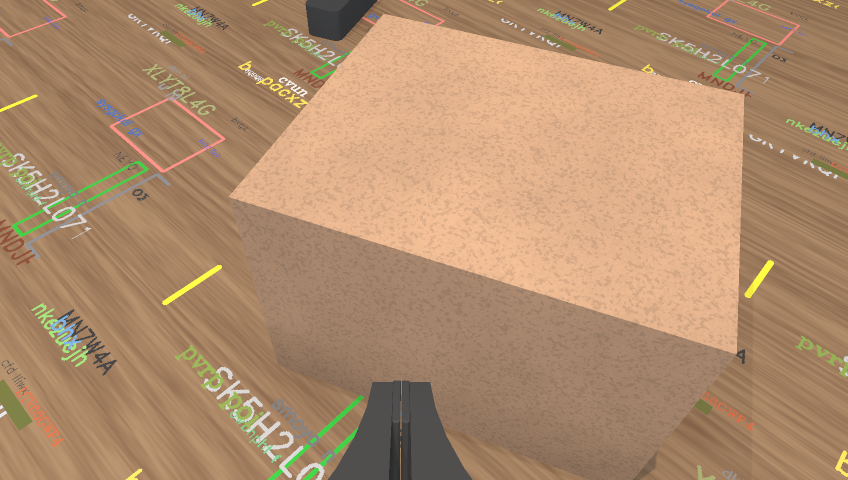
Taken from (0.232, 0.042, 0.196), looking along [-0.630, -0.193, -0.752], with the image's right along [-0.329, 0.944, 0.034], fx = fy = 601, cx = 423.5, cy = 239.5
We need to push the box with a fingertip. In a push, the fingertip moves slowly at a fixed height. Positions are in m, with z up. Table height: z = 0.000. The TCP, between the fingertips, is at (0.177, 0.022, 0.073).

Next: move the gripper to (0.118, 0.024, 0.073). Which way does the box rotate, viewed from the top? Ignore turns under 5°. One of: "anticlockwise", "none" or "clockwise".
none

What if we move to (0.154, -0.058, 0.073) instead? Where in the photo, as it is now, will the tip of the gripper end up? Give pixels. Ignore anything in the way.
(153, 237)

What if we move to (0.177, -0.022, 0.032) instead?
(254, 424)

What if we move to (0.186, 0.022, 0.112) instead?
(381, 351)

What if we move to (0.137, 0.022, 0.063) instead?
(452, 298)

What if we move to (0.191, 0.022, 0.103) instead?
(370, 408)

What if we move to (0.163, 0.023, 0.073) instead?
(427, 359)
